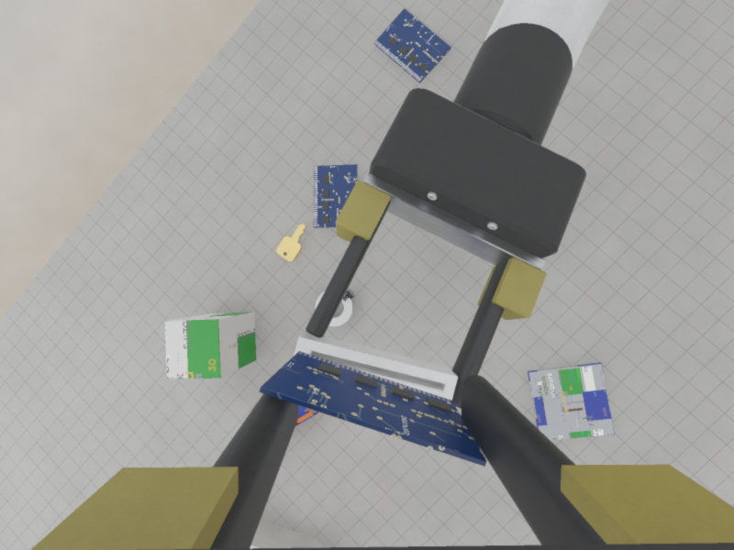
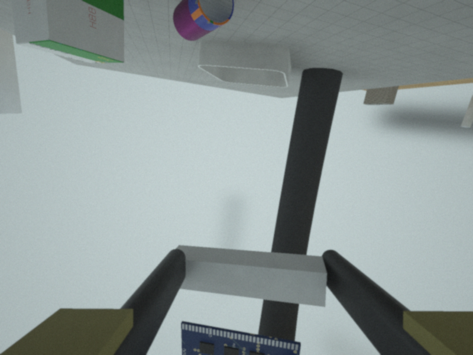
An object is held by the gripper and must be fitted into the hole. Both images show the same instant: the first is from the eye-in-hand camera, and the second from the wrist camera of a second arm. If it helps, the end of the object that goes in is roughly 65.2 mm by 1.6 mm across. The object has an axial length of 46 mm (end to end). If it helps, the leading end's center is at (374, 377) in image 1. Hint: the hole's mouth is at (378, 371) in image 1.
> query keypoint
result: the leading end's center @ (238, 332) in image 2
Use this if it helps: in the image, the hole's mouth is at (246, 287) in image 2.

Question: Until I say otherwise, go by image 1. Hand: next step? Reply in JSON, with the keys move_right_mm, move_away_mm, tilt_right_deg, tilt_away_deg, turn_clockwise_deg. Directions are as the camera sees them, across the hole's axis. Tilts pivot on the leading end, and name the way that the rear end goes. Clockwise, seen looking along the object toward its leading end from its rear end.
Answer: {"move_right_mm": 2.1, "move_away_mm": 5.1, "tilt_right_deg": 4, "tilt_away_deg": 1, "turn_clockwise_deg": -3}
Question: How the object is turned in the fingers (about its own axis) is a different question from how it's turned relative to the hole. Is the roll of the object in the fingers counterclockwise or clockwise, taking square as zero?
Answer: Clockwise
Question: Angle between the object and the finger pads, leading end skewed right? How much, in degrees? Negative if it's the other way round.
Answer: 4
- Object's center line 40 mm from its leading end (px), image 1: (371, 417)
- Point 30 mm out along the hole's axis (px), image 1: (383, 392)
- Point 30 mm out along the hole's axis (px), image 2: (247, 335)
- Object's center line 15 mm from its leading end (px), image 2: (237, 354)
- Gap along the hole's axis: 24.8 mm
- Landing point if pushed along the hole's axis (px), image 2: (237, 291)
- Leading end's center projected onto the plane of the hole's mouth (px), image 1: (371, 361)
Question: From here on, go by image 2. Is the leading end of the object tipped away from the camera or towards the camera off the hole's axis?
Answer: Towards
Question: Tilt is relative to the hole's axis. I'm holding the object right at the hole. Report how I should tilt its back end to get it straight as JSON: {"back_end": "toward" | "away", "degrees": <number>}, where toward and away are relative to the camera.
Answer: {"back_end": "toward", "degrees": 2}
